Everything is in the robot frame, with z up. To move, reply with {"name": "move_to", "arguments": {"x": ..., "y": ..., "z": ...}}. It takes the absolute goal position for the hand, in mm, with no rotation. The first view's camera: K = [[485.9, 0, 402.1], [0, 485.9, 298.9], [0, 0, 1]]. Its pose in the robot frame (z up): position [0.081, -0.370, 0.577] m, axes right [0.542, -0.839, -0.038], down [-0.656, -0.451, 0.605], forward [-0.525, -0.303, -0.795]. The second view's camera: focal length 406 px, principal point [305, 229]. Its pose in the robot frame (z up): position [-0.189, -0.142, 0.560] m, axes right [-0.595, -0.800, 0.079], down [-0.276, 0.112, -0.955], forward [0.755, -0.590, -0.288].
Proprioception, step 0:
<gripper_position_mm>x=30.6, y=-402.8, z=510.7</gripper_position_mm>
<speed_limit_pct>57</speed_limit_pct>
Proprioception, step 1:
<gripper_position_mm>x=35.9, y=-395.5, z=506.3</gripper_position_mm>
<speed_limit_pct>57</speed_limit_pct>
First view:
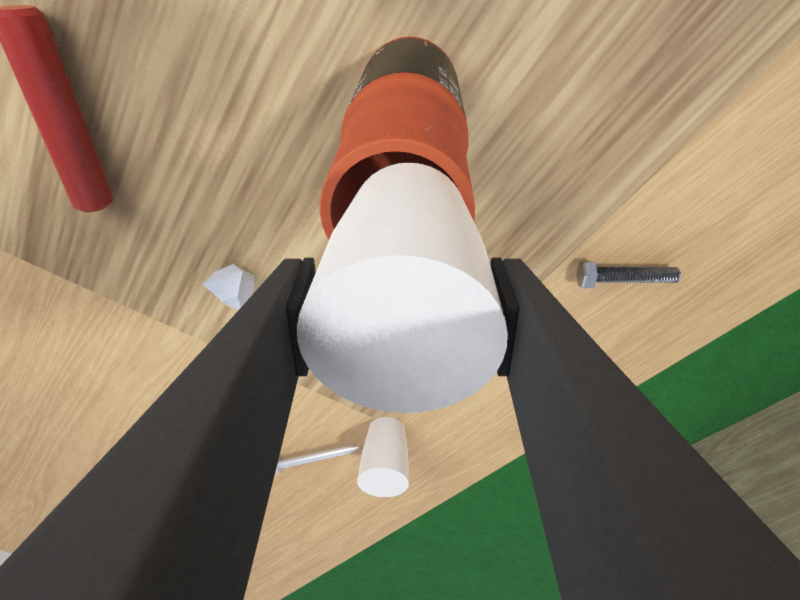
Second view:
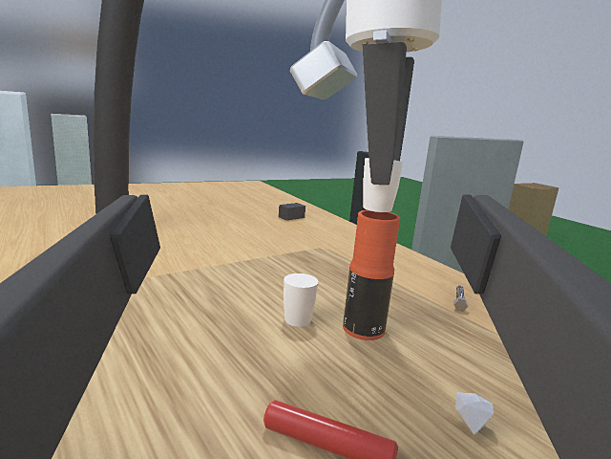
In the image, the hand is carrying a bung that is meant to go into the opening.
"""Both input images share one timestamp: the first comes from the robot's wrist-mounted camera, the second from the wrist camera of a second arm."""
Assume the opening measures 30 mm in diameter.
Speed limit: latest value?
57%
